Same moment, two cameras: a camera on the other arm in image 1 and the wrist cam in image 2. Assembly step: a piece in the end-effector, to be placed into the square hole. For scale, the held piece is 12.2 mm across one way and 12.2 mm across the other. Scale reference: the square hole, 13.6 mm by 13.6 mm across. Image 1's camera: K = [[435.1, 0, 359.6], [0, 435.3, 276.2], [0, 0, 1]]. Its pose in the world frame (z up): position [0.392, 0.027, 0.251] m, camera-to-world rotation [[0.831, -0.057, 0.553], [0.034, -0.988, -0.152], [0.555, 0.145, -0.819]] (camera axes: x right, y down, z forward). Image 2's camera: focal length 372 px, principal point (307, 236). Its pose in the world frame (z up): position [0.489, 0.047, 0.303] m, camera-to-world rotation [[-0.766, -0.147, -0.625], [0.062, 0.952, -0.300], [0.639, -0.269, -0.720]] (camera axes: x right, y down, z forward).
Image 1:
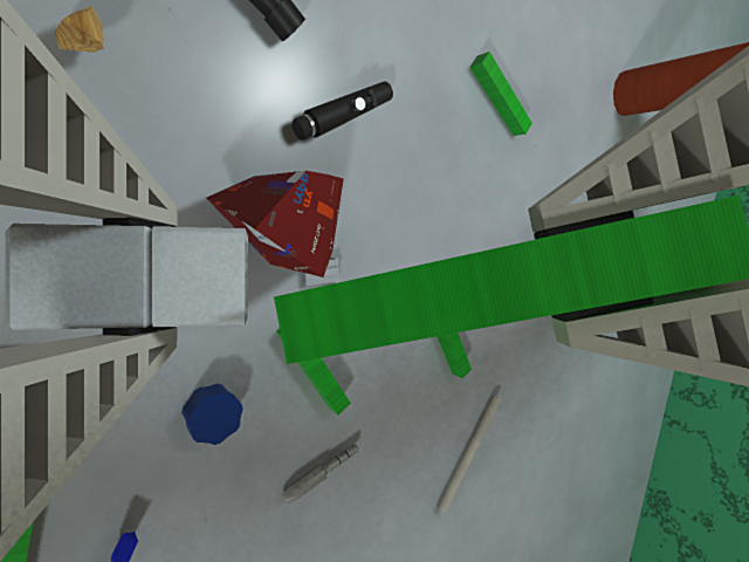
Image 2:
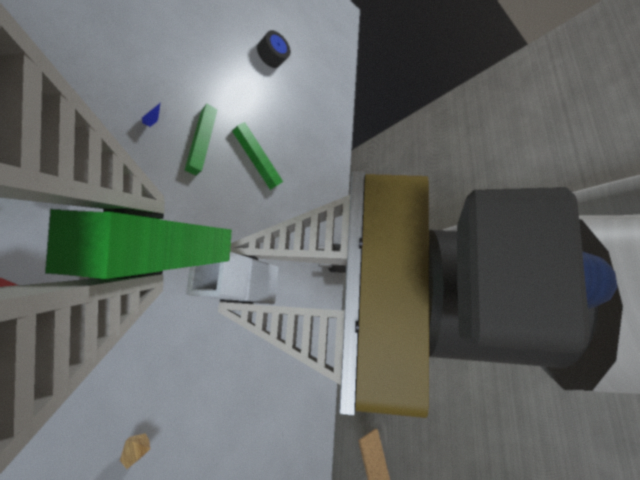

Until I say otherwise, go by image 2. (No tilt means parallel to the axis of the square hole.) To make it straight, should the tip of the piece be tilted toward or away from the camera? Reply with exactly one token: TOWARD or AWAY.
TOWARD
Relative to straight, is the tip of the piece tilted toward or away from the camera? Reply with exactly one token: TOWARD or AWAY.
AWAY
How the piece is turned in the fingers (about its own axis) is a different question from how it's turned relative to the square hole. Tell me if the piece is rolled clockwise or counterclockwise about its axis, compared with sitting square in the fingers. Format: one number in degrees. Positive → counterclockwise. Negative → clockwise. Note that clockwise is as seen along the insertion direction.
-3
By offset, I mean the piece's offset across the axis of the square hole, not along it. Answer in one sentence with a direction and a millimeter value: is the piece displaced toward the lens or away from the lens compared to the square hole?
It is displaced 10 mm toward the lens.
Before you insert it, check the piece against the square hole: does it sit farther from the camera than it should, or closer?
Closer
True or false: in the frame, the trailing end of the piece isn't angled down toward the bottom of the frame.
False
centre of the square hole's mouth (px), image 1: (246, 276)
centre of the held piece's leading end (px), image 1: (292, 326)
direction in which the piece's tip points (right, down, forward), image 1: [-0.96, 0.21, 0.19]
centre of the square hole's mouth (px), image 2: (205, 272)
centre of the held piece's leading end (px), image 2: (215, 244)
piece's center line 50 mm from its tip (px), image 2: (146, 243)
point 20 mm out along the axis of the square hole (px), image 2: (166, 264)
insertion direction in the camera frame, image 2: [0.48, 0.23, 0.84]
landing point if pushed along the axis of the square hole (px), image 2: (230, 249)
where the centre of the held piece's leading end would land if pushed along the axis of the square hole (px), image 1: (244, 328)
